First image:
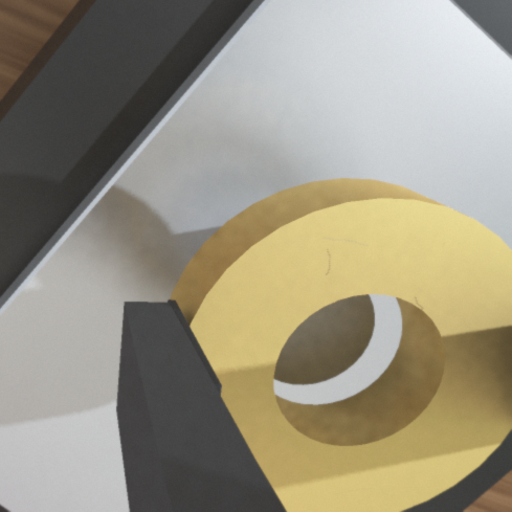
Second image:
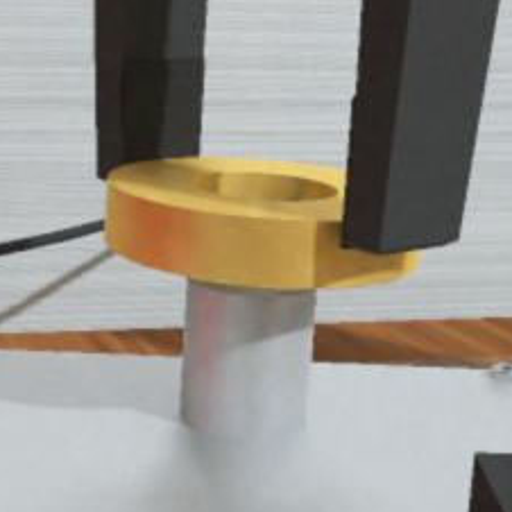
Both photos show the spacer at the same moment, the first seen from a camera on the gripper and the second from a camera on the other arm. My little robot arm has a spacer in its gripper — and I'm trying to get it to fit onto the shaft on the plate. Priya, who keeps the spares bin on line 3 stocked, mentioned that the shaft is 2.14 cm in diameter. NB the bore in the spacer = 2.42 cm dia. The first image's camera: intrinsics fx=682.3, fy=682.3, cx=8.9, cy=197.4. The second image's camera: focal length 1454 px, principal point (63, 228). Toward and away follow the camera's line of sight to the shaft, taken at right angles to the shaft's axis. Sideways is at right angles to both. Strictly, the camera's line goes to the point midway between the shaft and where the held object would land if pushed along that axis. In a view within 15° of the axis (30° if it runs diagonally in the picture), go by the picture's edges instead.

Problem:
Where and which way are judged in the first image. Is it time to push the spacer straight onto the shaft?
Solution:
Yes. It's lined up and straight, so push it straight on.
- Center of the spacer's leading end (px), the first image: (324, 336)
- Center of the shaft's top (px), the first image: (309, 327)
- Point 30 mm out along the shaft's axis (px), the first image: (412, 442)
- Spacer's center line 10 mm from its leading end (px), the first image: (357, 370)
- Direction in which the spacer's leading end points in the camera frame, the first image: [-0.02, -0.28, 0.96]
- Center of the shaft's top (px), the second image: (251, 280)
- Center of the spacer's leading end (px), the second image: (258, 248)
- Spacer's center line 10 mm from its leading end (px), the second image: (263, 189)
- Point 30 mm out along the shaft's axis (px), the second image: (263, 100)
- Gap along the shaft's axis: 5.3 mm
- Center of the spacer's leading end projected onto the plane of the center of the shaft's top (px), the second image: (256, 279)
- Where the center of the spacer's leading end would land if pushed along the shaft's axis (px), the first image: (310, 321)
